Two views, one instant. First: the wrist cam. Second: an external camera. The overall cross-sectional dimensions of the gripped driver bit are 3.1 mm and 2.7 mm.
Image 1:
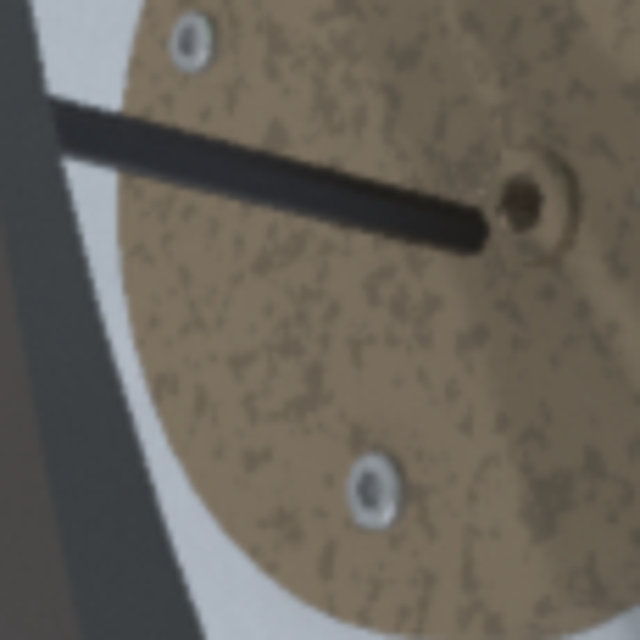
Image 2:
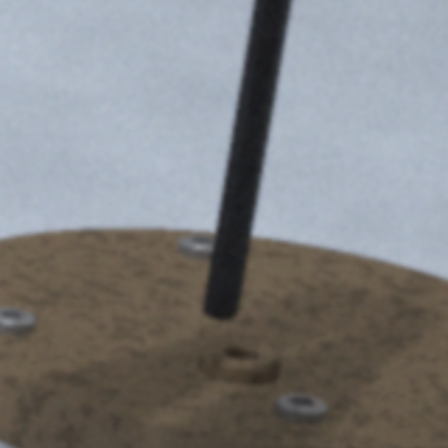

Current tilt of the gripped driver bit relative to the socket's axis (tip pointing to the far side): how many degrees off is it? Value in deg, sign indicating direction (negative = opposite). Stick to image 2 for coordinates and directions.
0

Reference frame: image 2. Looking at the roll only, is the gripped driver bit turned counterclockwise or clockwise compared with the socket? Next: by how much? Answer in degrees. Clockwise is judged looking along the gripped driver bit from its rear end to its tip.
Can't tell exactly from this view: probably between 16° clockwise and 16° counterclockwise. A closer look or another angle would help.

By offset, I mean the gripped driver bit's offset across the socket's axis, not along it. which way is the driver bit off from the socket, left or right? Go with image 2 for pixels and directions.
left

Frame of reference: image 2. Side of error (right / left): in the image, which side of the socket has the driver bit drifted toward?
Left
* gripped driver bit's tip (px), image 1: (474, 232)
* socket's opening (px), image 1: (519, 202)
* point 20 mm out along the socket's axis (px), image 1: (296, 142)
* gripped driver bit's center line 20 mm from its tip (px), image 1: (245, 174)
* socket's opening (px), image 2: (241, 352)
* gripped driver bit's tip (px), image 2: (219, 315)
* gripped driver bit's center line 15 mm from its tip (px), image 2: (247, 152)
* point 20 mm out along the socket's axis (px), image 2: (279, 135)
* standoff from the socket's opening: 0.0032 m
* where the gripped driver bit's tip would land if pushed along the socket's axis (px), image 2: (213, 350)
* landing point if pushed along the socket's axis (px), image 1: (509, 241)
